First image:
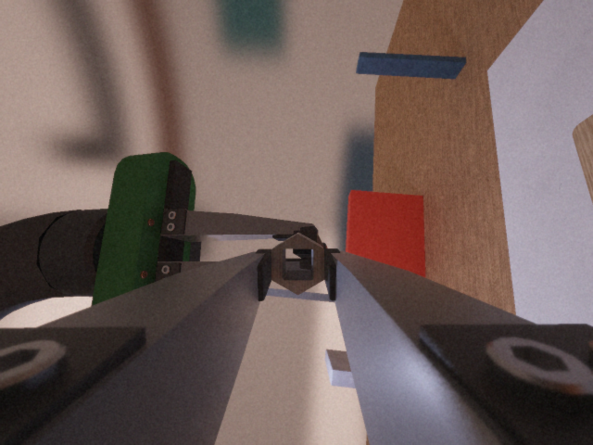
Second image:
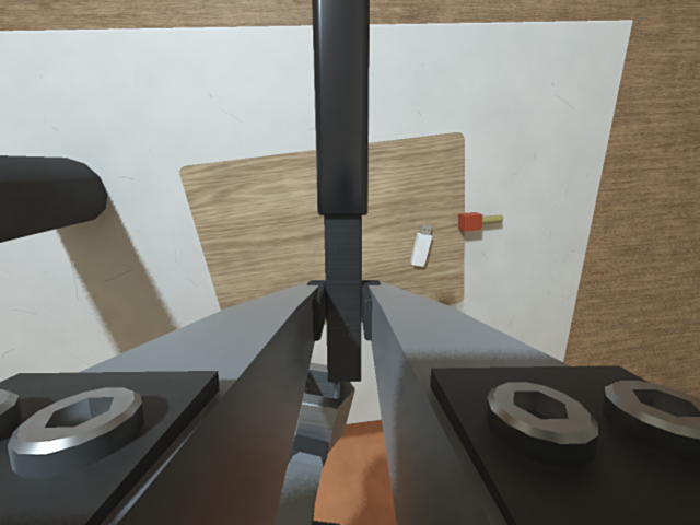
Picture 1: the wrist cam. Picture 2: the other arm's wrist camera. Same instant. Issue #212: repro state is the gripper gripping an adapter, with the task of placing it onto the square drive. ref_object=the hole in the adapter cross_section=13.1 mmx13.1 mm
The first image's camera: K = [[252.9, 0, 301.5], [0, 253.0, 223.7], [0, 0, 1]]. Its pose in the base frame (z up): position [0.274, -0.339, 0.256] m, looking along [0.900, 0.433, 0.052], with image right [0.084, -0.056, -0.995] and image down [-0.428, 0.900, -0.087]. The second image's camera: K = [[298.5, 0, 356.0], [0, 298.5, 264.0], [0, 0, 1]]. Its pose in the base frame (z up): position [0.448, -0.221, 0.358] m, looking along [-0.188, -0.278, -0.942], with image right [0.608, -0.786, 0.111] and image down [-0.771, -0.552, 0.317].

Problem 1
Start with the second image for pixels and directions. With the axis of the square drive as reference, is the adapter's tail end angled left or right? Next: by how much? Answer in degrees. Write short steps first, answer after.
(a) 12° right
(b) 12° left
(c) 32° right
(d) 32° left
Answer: Leading end at [323, 383]
20 mm back along its center line: [314, 421]
If it were straight, that would be at [324, 428]
The difference has a component of 9.9 px left
At about 2.5 px/mm, that's 9.9 / 2.5 = 4.0 mm
Its tail end leans asin(4.0 / 20) = 12° that way, so its leading end points right
Answer: b
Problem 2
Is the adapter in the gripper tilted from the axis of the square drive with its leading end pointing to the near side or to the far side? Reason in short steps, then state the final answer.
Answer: Leading end at [323, 383]
20 mm back along its center line: [314, 421]
If it were straight, that would be at [324, 428]
The difference has a component of 5.6 px to the far side
At about 1.82 px/mm, that's 5.6 / 1.82 = 3.1 mm
Its tail end leans asin(3.1 / 20) = 9° that way, so its leading end points to the near side
Answer: near side
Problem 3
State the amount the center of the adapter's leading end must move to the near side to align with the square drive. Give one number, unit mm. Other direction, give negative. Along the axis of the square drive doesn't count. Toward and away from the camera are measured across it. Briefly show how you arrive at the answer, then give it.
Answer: Leading end at [323, 383], square drive at [344, 372]
Gap along the axis ≈ 3.0 mm
Pushed straight on, it lands at [323, 376]
Its miss has a component of 3.2 px to the near side
Scale that way ≈ 1.46 px/mm
Offset = 3.2 / 1.46 = 2.2 mm
Answer: -2.2
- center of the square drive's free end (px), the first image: [304, 242]
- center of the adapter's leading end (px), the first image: [298, 257]
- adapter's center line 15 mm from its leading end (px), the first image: [298, 261]
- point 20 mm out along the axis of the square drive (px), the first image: [298, 235]
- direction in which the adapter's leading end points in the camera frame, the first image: [0.00, 0.00, 1.00]
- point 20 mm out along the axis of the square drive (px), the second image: [345, 416]
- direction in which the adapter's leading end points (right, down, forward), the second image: [0.21, -0.92, -0.34]
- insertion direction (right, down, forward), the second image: [0.00, -0.98, -0.21]
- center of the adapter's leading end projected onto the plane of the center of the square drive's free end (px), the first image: [299, 257]
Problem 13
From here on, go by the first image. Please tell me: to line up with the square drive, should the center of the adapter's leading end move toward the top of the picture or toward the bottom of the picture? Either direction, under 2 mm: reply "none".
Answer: up
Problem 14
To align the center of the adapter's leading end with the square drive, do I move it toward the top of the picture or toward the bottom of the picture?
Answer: up
